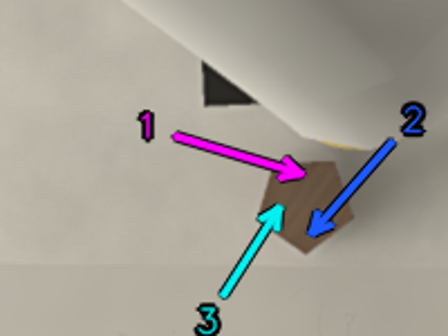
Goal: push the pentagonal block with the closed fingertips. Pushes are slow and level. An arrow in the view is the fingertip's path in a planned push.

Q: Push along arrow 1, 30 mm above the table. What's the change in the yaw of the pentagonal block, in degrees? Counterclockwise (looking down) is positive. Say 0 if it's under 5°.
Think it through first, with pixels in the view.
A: The push goes from (176, 136) to (300, 173).
In the view, it goes mostly right.
The center of mass is at (306, 203).
The push's line passes above the center of mass.
Pushing right, above the center of mass, turns it clockwise.
Answer: -37
